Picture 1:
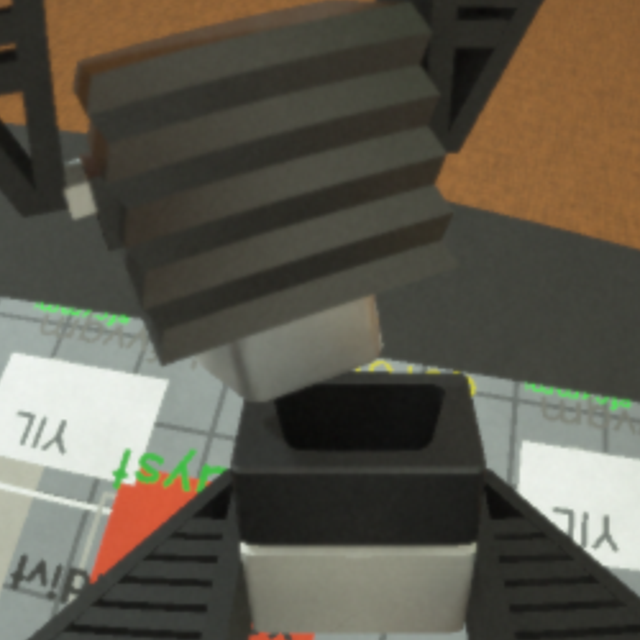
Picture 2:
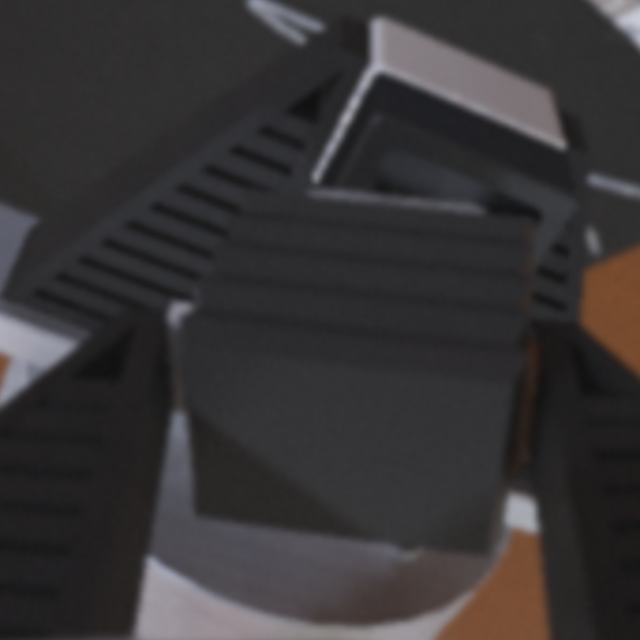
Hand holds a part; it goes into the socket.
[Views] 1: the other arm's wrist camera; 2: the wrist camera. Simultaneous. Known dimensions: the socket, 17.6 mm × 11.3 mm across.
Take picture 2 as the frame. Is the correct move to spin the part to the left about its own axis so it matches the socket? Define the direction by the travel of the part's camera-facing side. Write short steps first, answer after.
Across its tip, its midline runs from (309, 236) to (480, 255)
Matched to the socket, that would run from (317, 208) to (470, 282)
So it's rolled about 23° to the left
Answer: no

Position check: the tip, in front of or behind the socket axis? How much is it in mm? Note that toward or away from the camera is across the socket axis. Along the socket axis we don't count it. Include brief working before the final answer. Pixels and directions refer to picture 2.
Picture 2: tip at (394, 245), socket at (444, 222)
Picture 1: tip at (298, 356), socket at (358, 415)
Let g be the gap along the axis, d the offset away from picture 2's camera, and s the offset to the right in picture 2
s ≈ -5.0 mm
In picture 2 it looks 1.8 mm out along the axis: 0.56 g + 0.82 d + 0.03 s = 1.8
In picture 1 it looks 5.4 mm out along the axis: 0.82 g - 0.5 d + 0.28 s = 5.4
Solving: g = 6.9 mm, d = -2.3 mm
Answer: 2.3 mm in front

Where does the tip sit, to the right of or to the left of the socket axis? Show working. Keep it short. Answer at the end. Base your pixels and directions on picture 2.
Tip at (394, 245), socket at (444, 222)
Gap along the axis ≈ 6.8 mm
Pushed straight in, it lands at (393, 206)
Its miss has a component of 49.7 px to the left
Scale that way ≈ 10.04 px/mm
Offset = 49.7 / 10.04 = 5.0 mm
Answer: left

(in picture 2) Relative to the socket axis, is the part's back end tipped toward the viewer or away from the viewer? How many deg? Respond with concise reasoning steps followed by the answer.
Tip at (394, 245)
20 mm back along its center line: (362, 375)
If it were straight, that would be at (397, 390)
The difference has a component of 14.1 px toward the viewer
At about 9.25 px/mm, that's 14.1 / 9.25 = 1.5 mm
Its back end leans asin(1.5 / 20) = 4° that way, so its tip points away from the viewer
Answer: 4° toward

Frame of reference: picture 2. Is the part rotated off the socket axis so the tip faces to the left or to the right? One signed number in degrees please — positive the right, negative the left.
8

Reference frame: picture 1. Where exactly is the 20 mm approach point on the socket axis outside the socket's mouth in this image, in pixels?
(358, 219)

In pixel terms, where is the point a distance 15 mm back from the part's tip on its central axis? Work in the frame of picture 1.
(264, 203)

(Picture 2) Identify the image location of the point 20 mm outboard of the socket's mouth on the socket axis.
(455, 353)

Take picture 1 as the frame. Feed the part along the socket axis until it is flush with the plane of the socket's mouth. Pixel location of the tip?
(301, 417)
